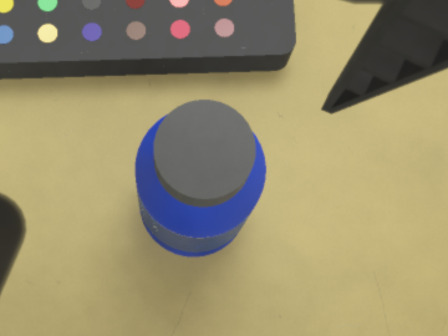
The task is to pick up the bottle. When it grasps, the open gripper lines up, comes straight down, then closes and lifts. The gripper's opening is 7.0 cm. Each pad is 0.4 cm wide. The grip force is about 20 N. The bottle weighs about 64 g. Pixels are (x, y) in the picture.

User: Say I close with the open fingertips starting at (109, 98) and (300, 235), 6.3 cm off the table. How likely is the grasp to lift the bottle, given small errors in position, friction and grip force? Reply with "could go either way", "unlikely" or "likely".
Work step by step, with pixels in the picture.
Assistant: Way in: clear.
The fingers overlap it by 2.1 cm from their tips.
Width at the pads: 3.4 cm
Once gripped, the pads press on it about 30° from head-on.
Weight: about 64 g
Center of mass: (197, 183), 0.0 cm horizontally from the middle of where it's gripped
The pads can hold that.
Answer: likely
